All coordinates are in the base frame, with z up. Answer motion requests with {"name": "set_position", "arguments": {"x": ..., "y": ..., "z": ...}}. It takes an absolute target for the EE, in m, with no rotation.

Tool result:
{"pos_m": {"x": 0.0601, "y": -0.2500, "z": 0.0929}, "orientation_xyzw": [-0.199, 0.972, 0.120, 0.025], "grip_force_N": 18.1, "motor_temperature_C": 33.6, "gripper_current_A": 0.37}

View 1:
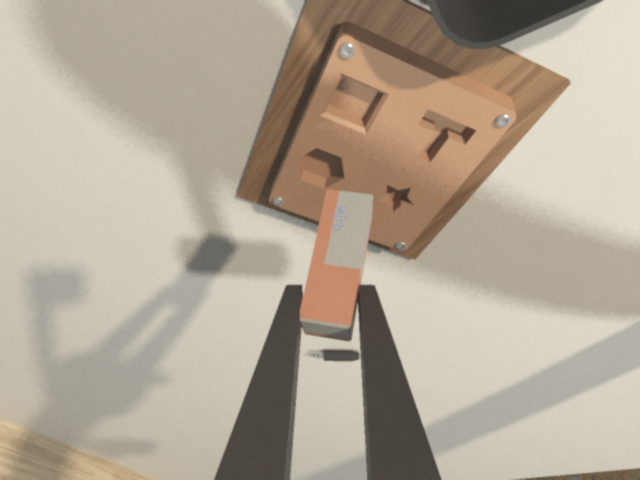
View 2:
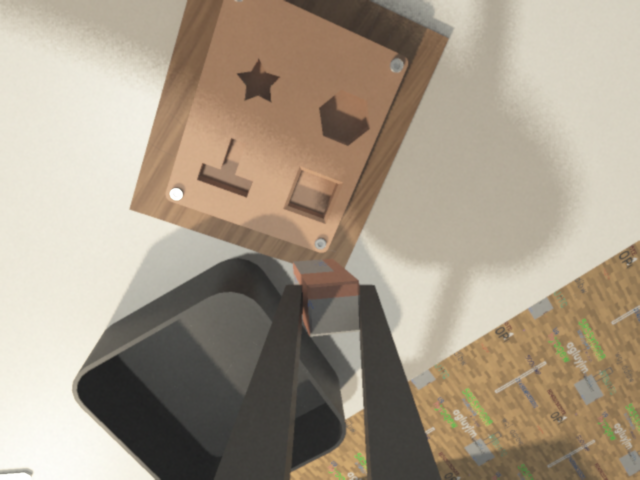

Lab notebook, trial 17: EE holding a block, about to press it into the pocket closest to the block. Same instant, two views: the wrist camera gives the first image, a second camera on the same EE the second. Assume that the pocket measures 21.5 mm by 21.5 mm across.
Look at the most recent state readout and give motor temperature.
33.6 C
